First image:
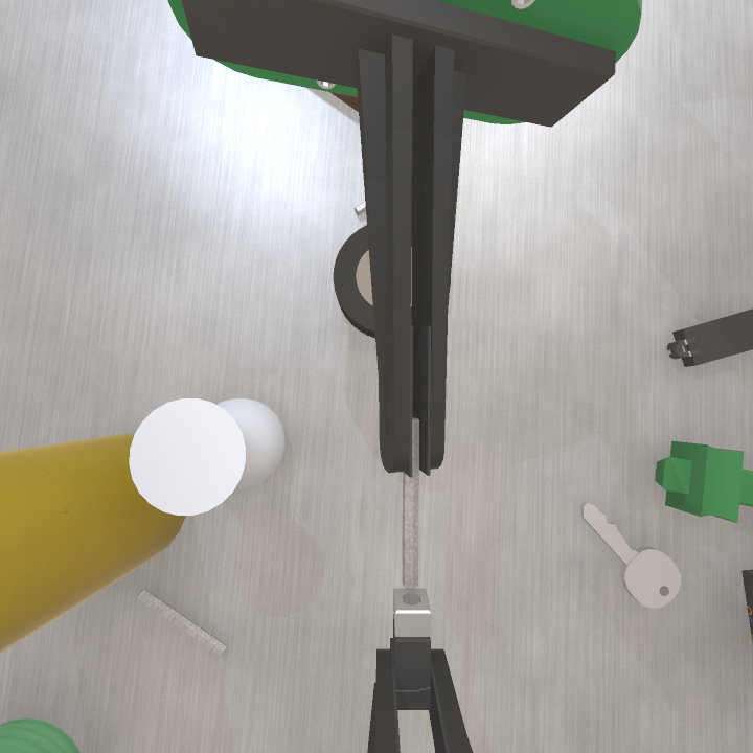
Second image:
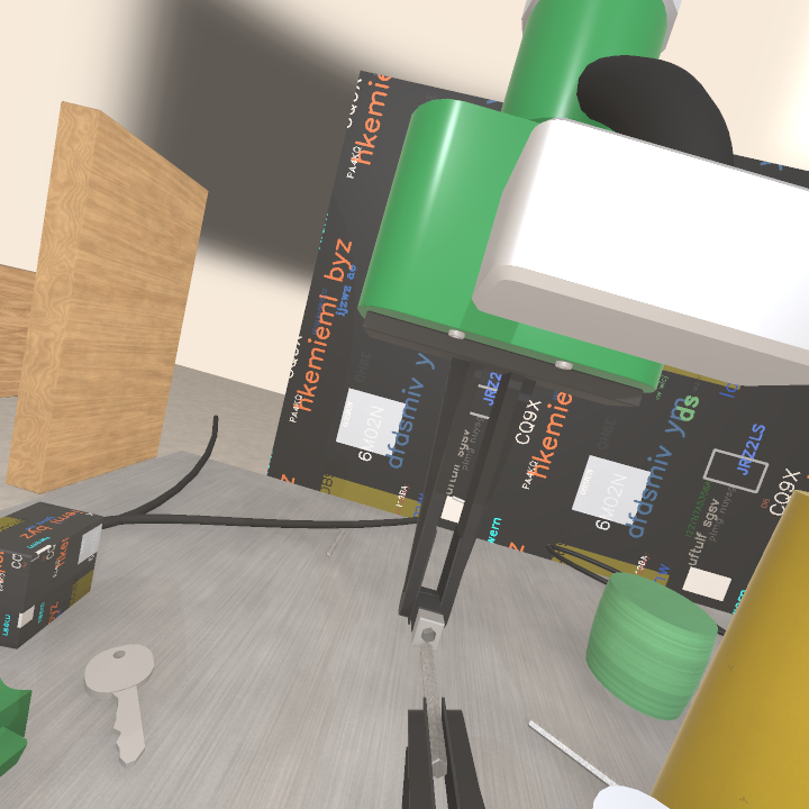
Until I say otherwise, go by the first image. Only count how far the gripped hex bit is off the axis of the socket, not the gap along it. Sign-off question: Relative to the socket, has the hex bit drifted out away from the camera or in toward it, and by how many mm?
Out away from the camera, 3.1 mm
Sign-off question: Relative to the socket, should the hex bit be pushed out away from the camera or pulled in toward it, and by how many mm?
In toward the camera, 3.1 mm
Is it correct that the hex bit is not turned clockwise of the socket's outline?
Yes
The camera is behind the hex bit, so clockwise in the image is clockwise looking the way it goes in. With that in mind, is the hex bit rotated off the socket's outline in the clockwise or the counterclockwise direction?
It's rotated off in the counterclockwise direction.
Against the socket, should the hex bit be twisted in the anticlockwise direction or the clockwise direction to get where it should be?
clockwise
